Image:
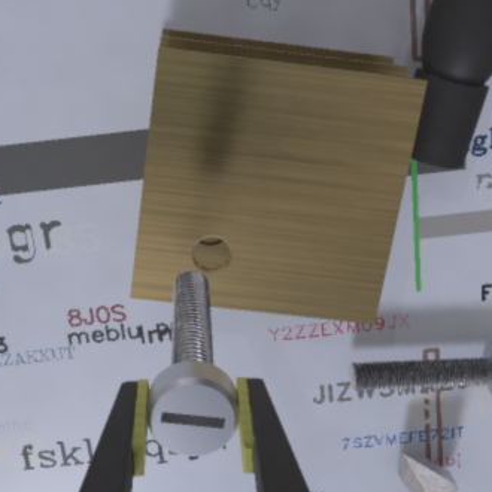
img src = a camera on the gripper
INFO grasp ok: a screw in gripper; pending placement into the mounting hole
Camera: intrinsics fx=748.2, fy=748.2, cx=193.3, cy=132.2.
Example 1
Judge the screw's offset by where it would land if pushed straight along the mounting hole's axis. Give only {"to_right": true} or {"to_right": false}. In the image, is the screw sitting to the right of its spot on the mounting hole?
{"to_right": false}
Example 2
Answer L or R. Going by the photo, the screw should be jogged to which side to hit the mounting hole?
R
